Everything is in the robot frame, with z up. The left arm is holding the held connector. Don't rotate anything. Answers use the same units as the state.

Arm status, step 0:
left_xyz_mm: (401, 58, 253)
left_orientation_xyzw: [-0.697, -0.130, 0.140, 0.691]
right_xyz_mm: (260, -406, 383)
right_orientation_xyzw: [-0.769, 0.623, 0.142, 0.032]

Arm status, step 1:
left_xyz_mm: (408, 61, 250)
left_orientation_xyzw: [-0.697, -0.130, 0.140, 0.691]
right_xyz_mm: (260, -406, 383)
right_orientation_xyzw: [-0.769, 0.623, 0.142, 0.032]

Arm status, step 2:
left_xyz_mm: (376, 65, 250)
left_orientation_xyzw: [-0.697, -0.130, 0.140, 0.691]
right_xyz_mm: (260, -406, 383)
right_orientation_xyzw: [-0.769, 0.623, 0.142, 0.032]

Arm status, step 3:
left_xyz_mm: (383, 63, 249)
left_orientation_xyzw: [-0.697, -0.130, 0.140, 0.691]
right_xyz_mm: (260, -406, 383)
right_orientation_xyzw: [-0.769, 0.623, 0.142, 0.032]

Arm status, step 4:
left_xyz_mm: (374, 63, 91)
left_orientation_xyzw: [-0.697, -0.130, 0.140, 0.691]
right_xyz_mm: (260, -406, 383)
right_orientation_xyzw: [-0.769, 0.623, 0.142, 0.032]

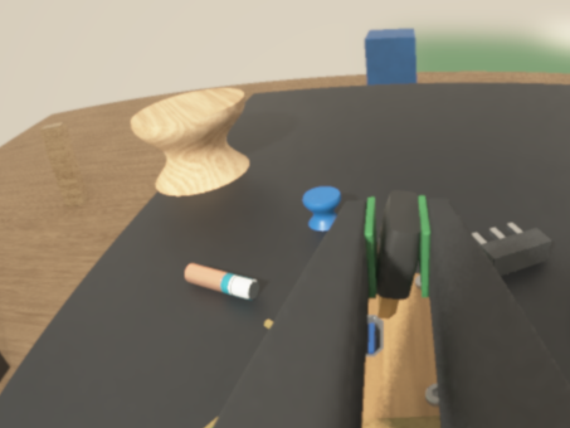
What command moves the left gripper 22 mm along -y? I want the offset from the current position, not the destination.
(0, -22, 0)
